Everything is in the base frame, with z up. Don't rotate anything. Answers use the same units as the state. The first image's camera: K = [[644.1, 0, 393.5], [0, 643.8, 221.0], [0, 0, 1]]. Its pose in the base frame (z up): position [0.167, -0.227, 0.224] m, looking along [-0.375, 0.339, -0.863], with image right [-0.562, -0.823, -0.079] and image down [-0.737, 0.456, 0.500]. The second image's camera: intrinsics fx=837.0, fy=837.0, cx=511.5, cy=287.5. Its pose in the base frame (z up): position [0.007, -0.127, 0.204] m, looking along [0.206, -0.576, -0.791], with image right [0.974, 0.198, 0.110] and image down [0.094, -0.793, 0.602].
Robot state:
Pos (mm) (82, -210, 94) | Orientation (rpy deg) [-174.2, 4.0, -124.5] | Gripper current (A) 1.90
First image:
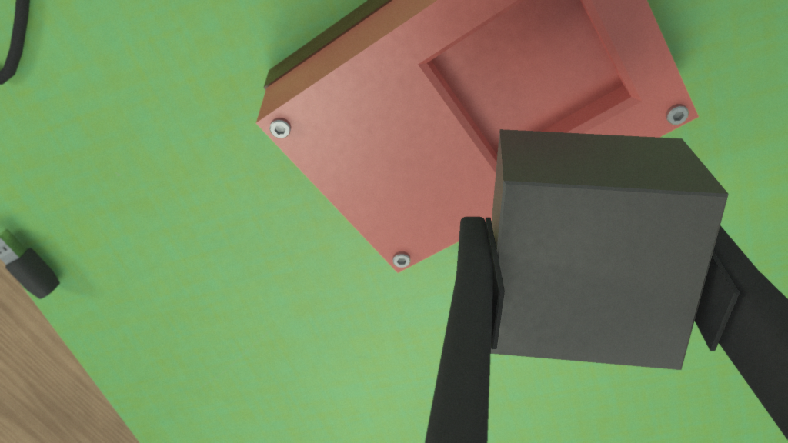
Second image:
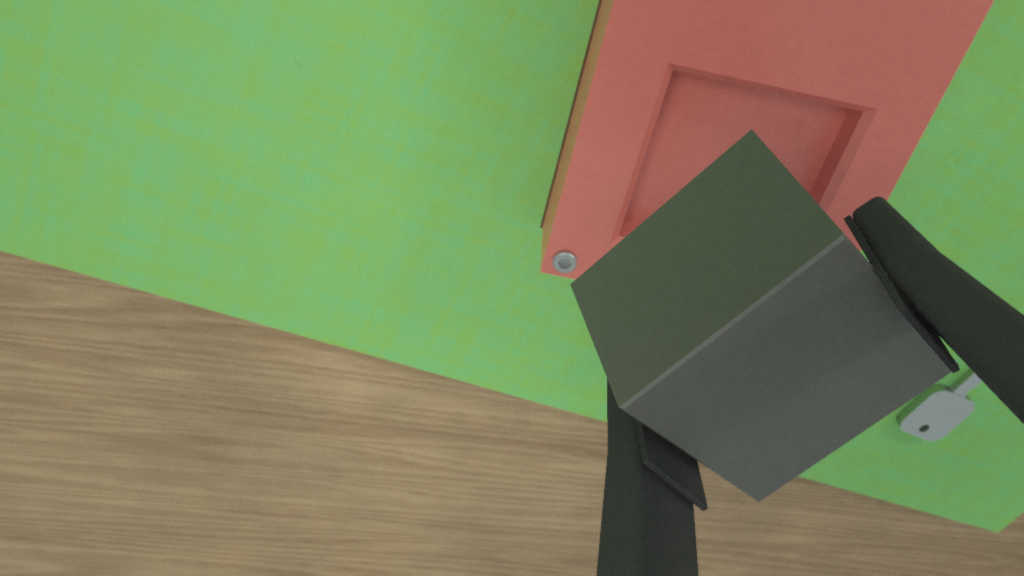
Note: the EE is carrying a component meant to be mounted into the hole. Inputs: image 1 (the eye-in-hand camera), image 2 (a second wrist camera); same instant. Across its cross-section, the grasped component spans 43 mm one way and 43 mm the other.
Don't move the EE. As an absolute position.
(82, -210, 94)
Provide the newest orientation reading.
[-174.2, 4.0, -124.5]
